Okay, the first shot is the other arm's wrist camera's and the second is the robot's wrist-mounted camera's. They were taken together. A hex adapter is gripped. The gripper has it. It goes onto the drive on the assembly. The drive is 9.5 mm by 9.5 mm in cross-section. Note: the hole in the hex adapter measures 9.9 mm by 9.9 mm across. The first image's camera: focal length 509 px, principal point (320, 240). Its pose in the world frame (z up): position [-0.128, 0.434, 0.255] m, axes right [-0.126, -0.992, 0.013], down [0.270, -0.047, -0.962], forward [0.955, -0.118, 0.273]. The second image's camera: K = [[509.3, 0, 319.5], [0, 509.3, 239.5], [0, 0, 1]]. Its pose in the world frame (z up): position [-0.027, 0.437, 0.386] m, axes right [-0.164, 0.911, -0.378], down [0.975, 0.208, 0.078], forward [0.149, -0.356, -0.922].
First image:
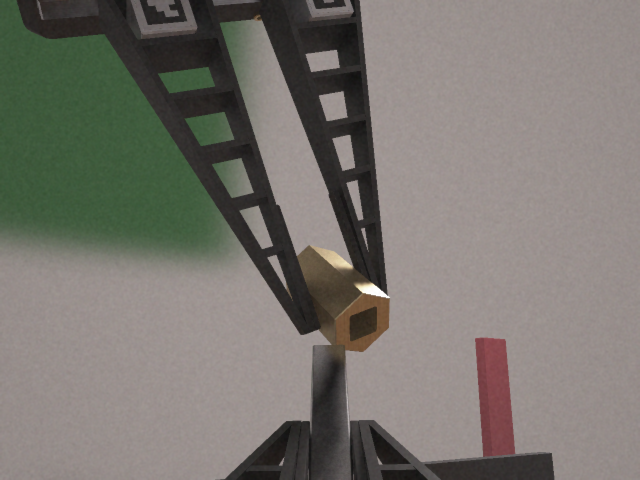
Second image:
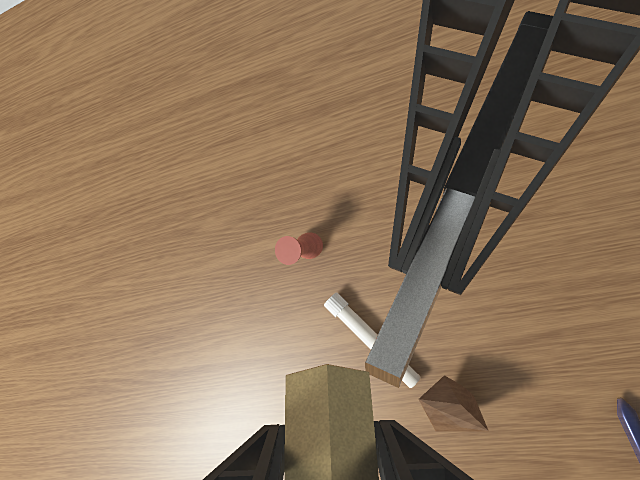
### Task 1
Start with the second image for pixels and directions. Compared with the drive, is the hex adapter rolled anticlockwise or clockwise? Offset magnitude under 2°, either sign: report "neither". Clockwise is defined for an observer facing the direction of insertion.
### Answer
Clockwise
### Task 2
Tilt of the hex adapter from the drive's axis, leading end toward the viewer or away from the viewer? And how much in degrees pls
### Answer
Away, 10°
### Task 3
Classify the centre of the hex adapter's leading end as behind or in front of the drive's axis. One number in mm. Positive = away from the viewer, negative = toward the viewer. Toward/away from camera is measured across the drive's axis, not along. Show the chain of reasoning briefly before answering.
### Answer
The second image: leading end at (327, 381), drive at (382, 375)
The first image: leading end at (363, 323), drive at (328, 358)
Let g be the gap along the axis, d the offset away from the second image's camera, and s the offset to the right in the second image
s ≈ -11.5 mm
In the second image it looks 7.2 mm out along the axis: 0.97 g + 0.26 d + 0.01 s = 7.2
In the first image it looks 10.1 mm out along the axis: 0.58 g - 0.8 d - 0.12 s = 10.1
Solving: g = 8.8 mm, d = -4.5 mm
Answer: -4.5
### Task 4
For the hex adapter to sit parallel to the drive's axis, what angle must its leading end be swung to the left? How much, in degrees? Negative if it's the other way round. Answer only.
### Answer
-28
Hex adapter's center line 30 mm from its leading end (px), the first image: (316, 278)
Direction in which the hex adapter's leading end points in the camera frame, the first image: [0.48, 0.40, -0.78]
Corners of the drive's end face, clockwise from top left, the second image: (364, 361), (400, 378), (398, 388), (365, 372)
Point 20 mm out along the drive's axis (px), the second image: (348, 450)
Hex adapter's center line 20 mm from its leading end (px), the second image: (331, 469)
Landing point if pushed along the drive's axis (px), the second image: (343, 350)
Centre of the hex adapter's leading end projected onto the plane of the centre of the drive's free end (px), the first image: (365, 340)
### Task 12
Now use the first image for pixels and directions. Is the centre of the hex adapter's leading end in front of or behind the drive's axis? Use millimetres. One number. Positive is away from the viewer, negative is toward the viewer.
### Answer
-5.5
